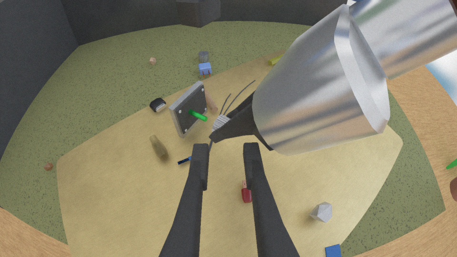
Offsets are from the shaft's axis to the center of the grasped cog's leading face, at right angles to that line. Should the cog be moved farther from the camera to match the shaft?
Yes
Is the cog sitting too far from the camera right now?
No
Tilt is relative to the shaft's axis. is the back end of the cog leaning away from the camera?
yes
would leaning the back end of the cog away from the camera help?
no
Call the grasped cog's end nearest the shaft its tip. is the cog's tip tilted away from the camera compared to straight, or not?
no
